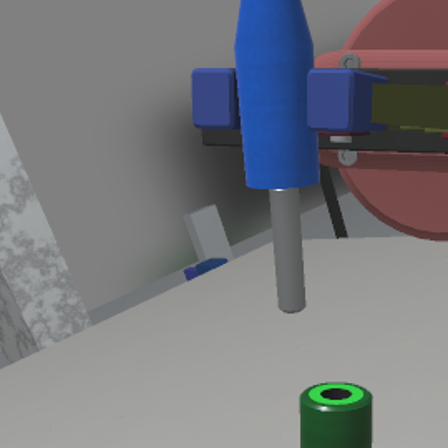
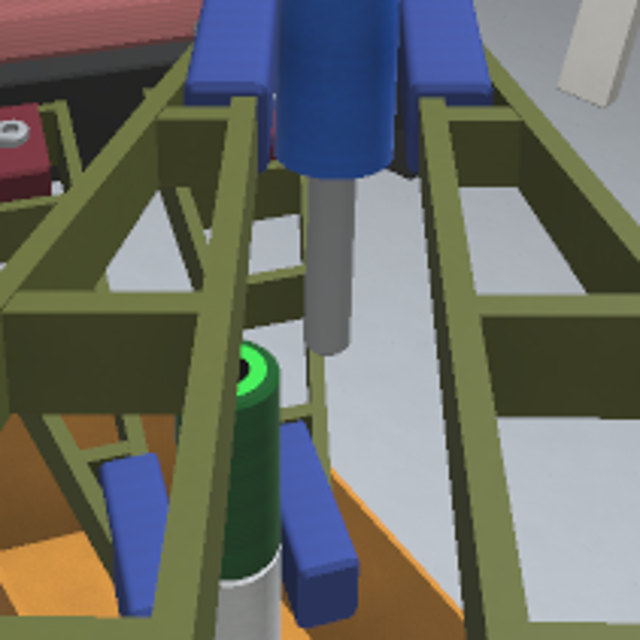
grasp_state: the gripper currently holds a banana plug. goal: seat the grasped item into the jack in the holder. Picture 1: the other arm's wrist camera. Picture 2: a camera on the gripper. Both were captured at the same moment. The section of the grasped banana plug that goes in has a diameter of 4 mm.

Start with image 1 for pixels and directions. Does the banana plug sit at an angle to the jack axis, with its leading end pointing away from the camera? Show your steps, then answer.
If it were straight, the banana plug would be seen about 75° from end-on
It's seen about 72° from end-on
Its back end leans 75 - 72 = 3° towards the camera, so its leading end points away from the camera
Answer: yes
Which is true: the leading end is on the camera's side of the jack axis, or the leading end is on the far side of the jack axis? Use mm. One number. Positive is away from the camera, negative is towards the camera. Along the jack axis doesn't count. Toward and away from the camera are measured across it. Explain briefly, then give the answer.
Image 1: leading end at (292, 310), jack at (336, 394)
Image 2: leading end at (326, 346), jack at (226, 370)
Let g be the gap along the axis, d the offset away from image 1's camera, and s the offset to the right in image 1
s ≈ -6.0 mm
In image 1 it looks 12.1 mm out along the axis: 0.93 g + 0.37 d + 0.01 s = 12.1
In image 2 it looks 1.5 mm out along the axis: 0.79 g - 0.6 d - 0.16 s = 1.5
Solving: g = 8.8 mm, d = 10.7 mm
Answer: 10.7
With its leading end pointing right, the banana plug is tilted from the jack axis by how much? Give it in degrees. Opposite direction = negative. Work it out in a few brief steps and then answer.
Leading end at (292, 310)
30 mm back along its center line: (276, 87)
If it were straight, that would be at (287, 87)
The difference has a component of 10.6 px left
At about 7.77 px/mm, that's 10.6 / 7.77 = 1.4 mm
Its back end leans asin(1.4 / 30) = 3° that way, so its leading end points right
Answer: 3
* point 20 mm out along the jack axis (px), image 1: (336, 246)
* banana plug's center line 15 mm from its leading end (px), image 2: (332, 184)
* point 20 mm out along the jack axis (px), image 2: (224, 178)
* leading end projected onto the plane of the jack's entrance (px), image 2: (325, 433)
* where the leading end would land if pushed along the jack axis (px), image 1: (293, 367)
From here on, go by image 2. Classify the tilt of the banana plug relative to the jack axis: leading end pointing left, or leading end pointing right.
left
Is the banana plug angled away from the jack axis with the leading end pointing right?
no
